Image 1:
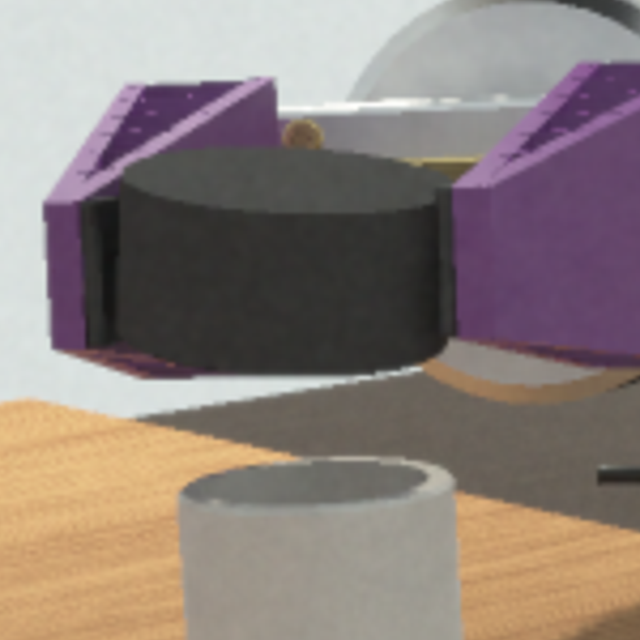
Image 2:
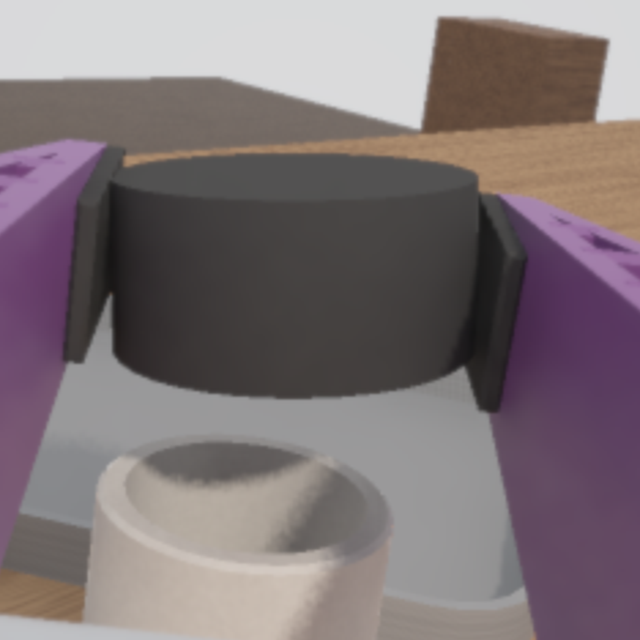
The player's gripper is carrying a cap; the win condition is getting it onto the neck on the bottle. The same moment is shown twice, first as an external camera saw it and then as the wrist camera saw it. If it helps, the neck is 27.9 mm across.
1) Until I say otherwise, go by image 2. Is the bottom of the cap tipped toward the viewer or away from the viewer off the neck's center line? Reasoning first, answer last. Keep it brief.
If it were straight, the cap would be seen about 71° from end-on
It's seen about 75° from end-on
Its top leans 75 - 71 = 4° away from the viewer, so its bottom points toward the viewer
Answer: toward
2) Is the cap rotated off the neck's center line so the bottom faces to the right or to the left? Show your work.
Bottom at x=293, y=346
10 mm back along its center line: x=293, y=238
If it were straight, that would be at x=307, y=241
The difference has a component of 14.3 px to the left
At about 11.08 px/mm, that's 14.3 / 11.08 = 1.3 mm
Its top leans asin(1.3 / 10) = 7° that way, so its bottom points to the right
Answer: right
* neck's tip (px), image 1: x=314, y=482
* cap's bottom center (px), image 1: x=281, y=335
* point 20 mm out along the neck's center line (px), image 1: x=302, y=284
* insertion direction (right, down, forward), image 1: [0.06, 0.98, 0.16]
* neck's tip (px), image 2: x=247, y=493
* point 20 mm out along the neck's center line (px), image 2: x=273, y=289
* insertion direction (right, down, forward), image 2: [-0.13, 0.97, 0.21]
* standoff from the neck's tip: 14.9 mm
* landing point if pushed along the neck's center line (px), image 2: x=273, y=496
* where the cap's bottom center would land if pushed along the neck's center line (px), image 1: x=290, y=482
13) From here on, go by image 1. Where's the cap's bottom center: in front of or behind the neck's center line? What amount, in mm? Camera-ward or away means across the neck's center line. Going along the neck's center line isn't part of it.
0.6 mm behind
